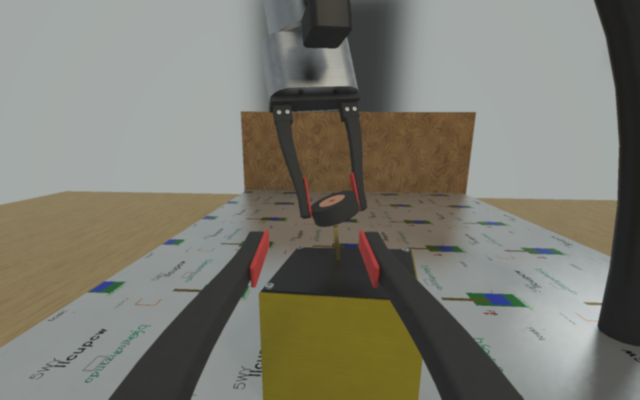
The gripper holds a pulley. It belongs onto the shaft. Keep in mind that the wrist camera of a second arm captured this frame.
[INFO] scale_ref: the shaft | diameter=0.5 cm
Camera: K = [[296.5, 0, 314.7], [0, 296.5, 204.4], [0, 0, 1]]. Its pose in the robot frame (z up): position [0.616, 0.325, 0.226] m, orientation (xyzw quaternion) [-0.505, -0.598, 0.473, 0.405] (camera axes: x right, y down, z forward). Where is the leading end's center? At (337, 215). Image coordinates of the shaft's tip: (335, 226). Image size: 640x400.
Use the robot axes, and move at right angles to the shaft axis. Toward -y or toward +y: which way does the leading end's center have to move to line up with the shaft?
-y

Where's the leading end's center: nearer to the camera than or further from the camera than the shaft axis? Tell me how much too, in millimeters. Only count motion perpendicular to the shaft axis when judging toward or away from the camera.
Can't tell exactly from this view: somewhere between 2 mm nearer and 12 mm further. I'd look again from closer, or from another side.

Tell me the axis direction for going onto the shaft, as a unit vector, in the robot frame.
[0.01, 0.08, -1.00]

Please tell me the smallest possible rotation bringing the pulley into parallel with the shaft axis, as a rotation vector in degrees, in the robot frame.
[-16, -7, -1]

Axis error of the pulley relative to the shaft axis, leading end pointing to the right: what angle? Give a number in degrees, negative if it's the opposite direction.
17

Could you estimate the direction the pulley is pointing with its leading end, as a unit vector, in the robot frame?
[-0.12, 0.35, -0.93]

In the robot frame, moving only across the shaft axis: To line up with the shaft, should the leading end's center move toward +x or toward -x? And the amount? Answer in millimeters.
Hard to tell from this view: somewhere between 0 mm and 14 mm +x. I'd look again from closer, or from another side.

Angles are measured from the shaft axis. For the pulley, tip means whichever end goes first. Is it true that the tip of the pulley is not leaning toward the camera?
Yes

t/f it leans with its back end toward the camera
true
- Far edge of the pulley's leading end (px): (336, 208)
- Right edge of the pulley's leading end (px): (360, 207)
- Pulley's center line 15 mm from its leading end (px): (332, 201)
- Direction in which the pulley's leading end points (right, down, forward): [0.36, 0.89, 0.27]
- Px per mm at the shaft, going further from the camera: 0.3
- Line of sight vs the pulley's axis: 71 degrees
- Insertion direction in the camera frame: [0.07, 0.98, 0.21]
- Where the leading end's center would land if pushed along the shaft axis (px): (338, 225)
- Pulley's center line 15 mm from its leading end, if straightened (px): (336, 200)
